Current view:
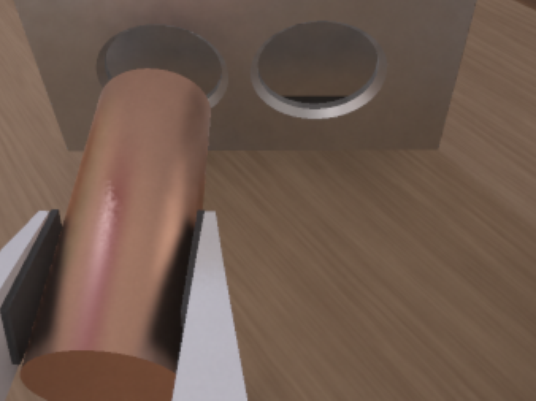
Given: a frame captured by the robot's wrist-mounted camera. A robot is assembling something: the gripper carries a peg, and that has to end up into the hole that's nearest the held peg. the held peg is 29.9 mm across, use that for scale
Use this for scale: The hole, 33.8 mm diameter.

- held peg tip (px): (155, 108)
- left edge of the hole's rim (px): (103, 65)
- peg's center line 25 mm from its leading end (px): (140, 188)
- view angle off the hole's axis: 45°
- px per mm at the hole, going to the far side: 2.5
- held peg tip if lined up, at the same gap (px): (156, 108)
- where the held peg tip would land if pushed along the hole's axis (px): (161, 75)
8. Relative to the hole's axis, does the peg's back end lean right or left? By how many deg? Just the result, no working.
0°
